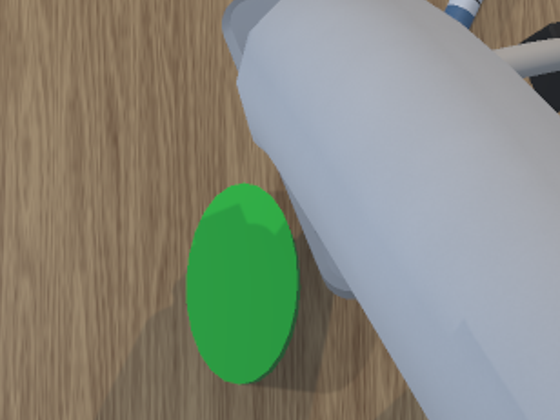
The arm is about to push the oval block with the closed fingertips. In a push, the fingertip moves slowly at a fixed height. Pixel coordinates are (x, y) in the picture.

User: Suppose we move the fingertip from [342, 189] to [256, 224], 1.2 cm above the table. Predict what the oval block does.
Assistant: It slides, and turns counterclockwise by about 15° (seen from above).
